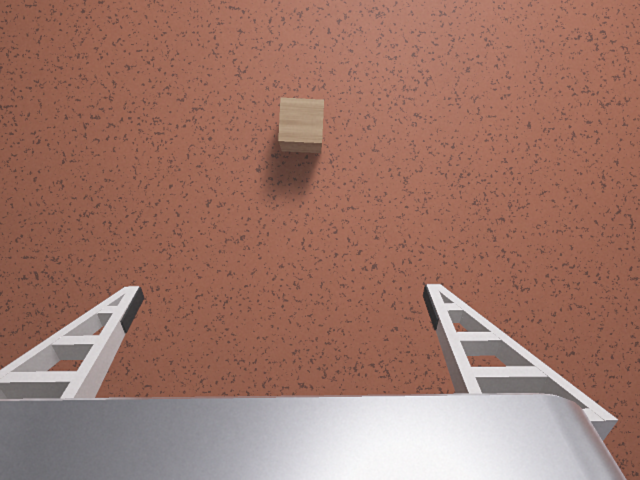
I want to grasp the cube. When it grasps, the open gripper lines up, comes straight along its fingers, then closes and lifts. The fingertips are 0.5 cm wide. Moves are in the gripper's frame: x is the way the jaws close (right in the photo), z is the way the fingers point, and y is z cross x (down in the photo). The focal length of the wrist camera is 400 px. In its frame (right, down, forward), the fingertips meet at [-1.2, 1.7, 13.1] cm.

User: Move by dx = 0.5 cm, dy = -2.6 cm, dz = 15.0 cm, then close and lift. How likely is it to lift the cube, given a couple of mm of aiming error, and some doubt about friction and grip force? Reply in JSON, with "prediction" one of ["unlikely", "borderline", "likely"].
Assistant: {"prediction": "borderline"}

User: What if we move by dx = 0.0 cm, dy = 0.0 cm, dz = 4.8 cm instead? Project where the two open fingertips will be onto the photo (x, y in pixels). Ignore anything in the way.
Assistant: [182, 216] and [397, 215]

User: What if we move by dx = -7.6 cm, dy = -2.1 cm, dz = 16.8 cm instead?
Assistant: [107, 93] and [251, 93]

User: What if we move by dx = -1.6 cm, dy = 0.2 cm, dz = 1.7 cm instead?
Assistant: [116, 265] and [368, 264]

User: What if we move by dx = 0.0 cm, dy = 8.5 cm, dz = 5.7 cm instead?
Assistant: [215, 339] and [378, 337]

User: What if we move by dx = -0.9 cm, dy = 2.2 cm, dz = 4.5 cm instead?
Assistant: [169, 262] and [373, 261]

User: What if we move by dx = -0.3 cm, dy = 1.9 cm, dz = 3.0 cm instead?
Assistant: [171, 278] and [392, 277]

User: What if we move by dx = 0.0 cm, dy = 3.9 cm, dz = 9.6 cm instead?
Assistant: [217, 233] and [375, 232]
